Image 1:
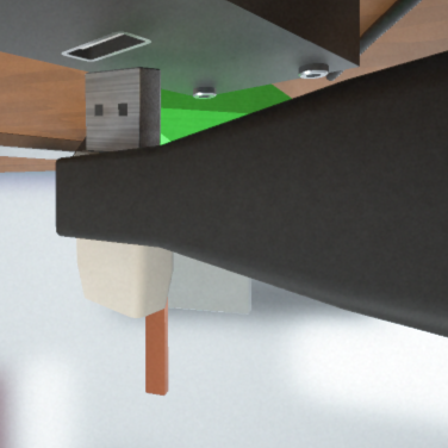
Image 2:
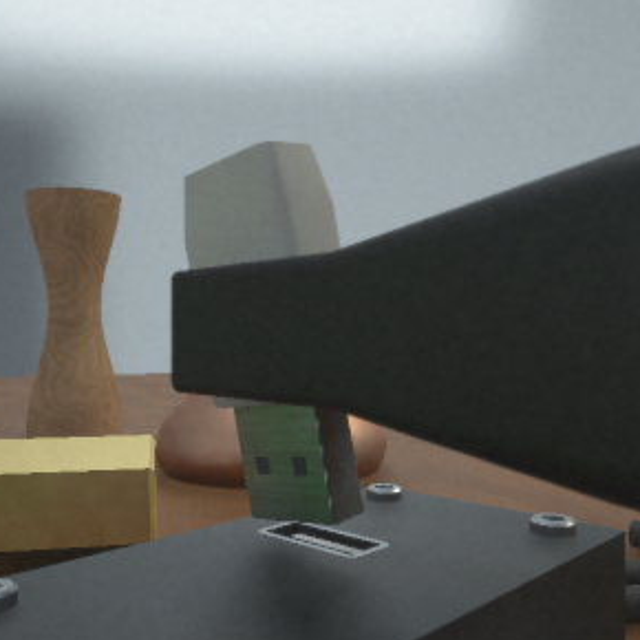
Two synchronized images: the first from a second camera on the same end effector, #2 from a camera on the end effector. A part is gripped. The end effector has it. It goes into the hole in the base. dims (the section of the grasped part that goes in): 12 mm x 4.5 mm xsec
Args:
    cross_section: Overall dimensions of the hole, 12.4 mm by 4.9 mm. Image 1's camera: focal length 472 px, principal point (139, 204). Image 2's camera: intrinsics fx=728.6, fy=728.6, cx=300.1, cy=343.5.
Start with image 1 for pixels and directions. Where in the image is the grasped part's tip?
(121, 70)
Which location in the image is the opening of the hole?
(104, 47)
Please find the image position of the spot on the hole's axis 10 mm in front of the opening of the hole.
(105, 117)
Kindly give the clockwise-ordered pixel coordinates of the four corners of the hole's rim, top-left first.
(65, 53), (121, 32), (147, 41), (90, 60)
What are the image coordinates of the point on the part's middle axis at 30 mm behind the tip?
(123, 266)
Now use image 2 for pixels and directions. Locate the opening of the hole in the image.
(321, 537)
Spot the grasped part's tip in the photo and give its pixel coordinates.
(306, 515)
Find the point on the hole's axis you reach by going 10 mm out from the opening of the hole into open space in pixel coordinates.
(320, 441)
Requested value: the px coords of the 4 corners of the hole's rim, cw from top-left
(263, 531), (295, 522), (383, 544), (351, 555)
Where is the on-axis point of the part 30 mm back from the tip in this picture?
(256, 220)
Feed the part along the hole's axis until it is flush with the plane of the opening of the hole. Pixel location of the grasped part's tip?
(306, 544)
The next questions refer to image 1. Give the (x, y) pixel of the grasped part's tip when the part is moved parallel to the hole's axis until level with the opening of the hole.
(121, 50)
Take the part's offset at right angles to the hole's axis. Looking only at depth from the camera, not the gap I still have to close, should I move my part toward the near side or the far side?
Toward the near side.
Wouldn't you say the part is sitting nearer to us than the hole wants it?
No
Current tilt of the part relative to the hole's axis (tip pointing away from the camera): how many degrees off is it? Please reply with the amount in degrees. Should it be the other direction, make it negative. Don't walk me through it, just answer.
-9
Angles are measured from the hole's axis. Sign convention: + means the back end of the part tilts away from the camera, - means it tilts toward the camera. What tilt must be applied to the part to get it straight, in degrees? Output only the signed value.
-9
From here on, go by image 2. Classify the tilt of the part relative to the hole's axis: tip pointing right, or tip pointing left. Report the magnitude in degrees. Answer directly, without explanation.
Right, 9°
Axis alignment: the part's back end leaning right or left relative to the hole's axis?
Left
